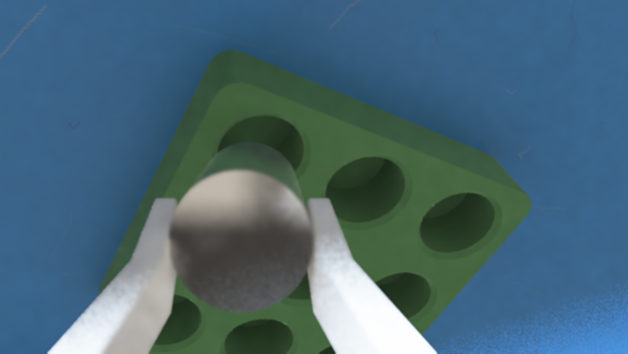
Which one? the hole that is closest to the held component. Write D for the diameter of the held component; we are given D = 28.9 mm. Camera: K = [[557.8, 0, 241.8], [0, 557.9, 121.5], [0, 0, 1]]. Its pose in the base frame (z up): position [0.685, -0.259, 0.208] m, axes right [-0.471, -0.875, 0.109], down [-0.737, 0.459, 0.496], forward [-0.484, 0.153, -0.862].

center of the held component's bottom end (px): (249, 190)
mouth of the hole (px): (261, 156)
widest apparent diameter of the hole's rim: 88 px
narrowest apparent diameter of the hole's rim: 73 px
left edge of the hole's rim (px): (218, 166)
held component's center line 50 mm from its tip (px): (241, 237)
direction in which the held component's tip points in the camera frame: [0.05, -0.07, 1.00]
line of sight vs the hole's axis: 34.4°
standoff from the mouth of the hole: 22.1 mm
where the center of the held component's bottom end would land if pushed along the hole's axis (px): (241, 150)
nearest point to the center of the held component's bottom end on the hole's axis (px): (271, 197)

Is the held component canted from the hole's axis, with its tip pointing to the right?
yes

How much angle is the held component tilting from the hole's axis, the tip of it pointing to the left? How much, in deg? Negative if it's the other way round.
-3.2

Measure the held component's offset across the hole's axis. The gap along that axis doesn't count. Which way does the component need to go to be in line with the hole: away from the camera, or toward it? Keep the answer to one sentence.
It needs to go away from the camera.

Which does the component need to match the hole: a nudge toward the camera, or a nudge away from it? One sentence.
It needs a nudge away from the camera.

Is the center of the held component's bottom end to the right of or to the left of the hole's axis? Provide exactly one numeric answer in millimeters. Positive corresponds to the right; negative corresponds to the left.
-6.1

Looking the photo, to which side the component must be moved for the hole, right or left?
Right

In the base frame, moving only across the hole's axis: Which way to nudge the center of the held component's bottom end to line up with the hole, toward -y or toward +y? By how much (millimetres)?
-y, 4.6 mm

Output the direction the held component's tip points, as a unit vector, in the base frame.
[-0.45, 0.08, -0.89]

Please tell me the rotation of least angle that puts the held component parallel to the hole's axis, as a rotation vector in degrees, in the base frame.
[-5, -27, 0]

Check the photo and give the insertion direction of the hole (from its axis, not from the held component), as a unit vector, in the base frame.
[0.00, 0.00, -1.00]

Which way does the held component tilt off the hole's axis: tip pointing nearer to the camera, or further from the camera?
further

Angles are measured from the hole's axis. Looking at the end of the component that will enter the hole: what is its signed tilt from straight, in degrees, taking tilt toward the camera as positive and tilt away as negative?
-27.2°
